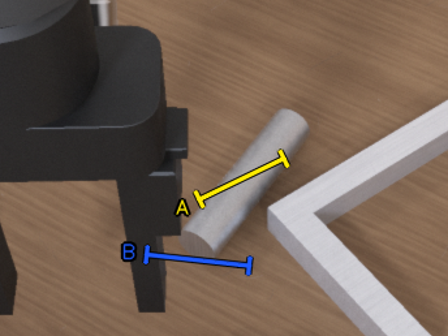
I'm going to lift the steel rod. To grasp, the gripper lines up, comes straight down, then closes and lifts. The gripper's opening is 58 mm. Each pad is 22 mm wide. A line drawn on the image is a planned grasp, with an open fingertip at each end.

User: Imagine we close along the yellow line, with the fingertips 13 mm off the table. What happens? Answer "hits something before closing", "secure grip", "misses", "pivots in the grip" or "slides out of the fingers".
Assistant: hits something before closing
